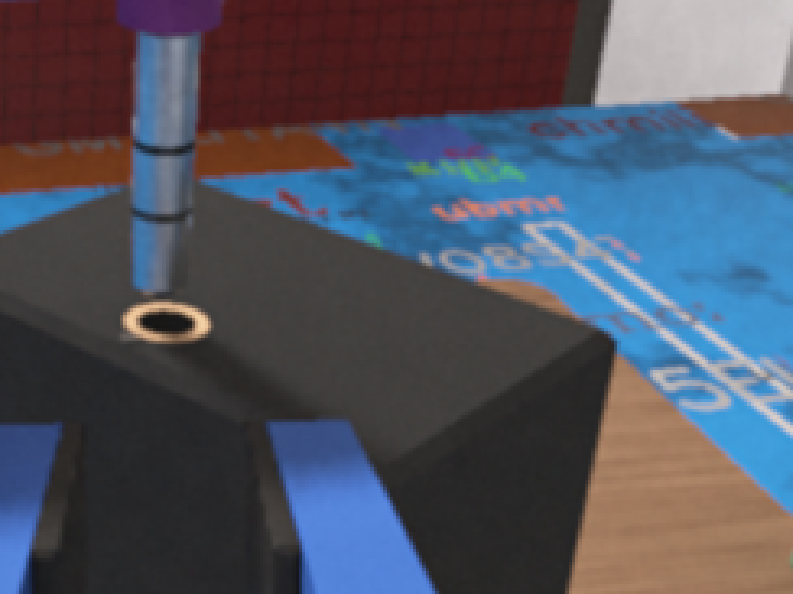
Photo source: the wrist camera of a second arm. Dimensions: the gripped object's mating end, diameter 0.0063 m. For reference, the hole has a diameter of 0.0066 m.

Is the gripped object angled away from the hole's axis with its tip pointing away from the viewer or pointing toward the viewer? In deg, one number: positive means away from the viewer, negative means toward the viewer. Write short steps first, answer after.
If it were straight, the gripped object would be seen about 65° from end-on
It's seen about 63° from end-on
Its top leans 65 - 63 = 2° toward the viewer, so its tip points away from the viewer
Final answer: 2
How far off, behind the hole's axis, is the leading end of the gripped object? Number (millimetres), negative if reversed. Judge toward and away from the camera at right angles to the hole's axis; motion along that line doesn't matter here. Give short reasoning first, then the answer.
Tip at x=158, y=287, hole at x=166, y=322
Gap along the axis ≈ 4.3 mm
Pushed straight in, it lands at x=156, y=322
Its miss has a component of 0.9 px toward the viewer
Scale that way ≈ 4.06 px/mm
Offset = 0.9 / 4.06 = 0.2 mm
Final answer: -0.2
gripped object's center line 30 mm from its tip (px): x=168, y=18
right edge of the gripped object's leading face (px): x=179, y=288
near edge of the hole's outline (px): x=165, y=336
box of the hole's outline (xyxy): [136, 309, 196, 336]
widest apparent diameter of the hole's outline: 60 px
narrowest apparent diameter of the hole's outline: 26 px
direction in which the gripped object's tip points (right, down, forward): [-0.03, 0.88, 0.47]
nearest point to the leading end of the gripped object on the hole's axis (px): x=169, y=286
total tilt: 2°
